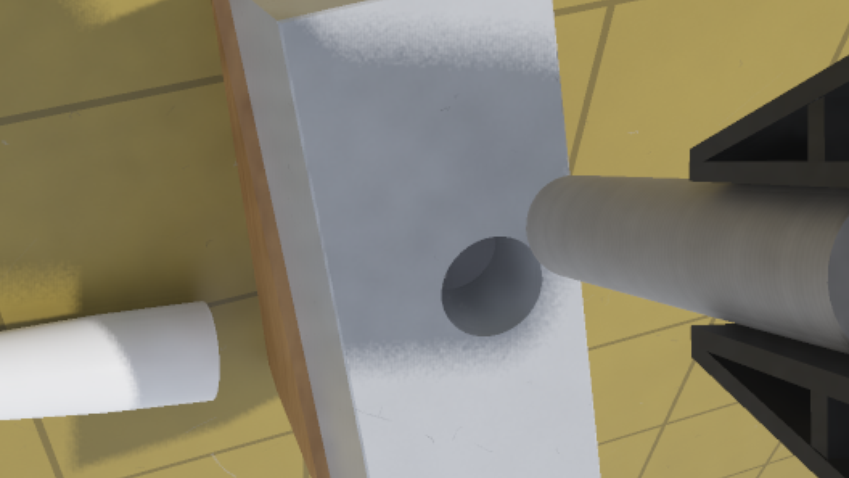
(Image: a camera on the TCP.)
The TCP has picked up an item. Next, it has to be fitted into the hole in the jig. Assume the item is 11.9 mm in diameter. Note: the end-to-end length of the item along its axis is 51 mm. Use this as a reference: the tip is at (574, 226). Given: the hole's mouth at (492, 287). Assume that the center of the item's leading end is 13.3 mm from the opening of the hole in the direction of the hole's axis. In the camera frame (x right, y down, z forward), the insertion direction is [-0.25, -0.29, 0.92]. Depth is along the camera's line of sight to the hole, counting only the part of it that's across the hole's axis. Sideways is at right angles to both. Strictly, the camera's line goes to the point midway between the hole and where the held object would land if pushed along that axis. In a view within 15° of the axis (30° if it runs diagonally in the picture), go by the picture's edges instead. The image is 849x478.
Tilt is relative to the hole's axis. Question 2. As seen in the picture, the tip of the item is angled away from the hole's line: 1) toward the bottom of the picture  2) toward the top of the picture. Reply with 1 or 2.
1
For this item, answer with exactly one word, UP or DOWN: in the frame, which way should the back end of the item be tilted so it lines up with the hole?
DOWN
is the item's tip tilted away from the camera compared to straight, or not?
yes
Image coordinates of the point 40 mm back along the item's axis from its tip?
(796, 259)
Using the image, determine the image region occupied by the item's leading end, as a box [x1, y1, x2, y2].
[526, 175, 622, 277]
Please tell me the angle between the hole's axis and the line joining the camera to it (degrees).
34 deg
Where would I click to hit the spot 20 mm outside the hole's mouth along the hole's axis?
(562, 359)
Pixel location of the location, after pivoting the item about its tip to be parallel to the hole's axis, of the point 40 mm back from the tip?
(812, 403)
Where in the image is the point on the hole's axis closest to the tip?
(536, 332)
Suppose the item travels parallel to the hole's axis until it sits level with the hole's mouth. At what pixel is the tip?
(525, 190)
